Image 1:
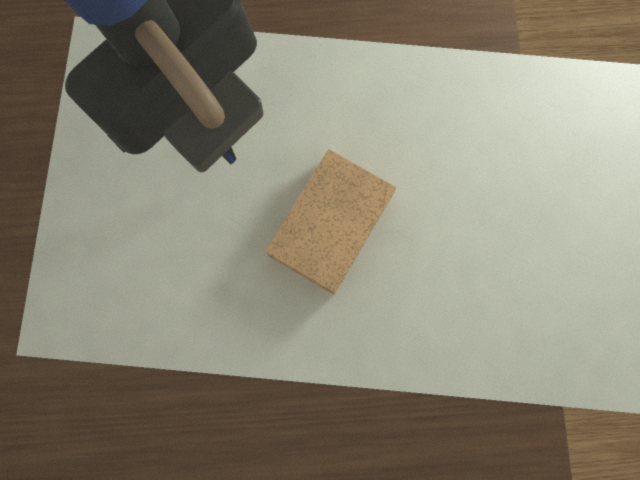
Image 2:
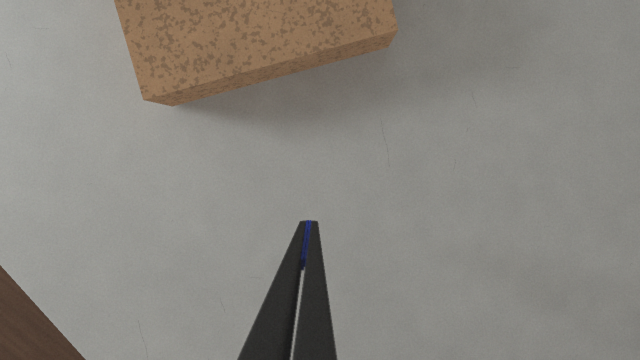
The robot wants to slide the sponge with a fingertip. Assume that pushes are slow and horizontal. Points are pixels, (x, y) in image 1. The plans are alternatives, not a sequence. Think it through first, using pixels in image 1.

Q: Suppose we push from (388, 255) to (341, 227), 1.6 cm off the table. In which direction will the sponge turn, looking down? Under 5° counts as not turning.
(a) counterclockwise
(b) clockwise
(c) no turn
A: Center of mass: (331, 222)
Looking along the push, its line passes 0.1 cm right of the center of mass.
That leaves almost no lever to turn it.
Answer: c

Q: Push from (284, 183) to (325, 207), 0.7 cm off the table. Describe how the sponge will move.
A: Center of mass: (331, 222)
Looking along the push, its line passes 1.1 cm left of the center of mass.
Pushing on the left turns it clockwise.
Answer: It slides, and turns clockwise by about 10° (seen from above).

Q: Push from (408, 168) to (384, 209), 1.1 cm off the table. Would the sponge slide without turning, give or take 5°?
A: Center of mass: (331, 222)
Looking along the push, its line passes 3.4 cm left of the center of mass.
Pushing on the left turns it clockwise.
Answer: No.
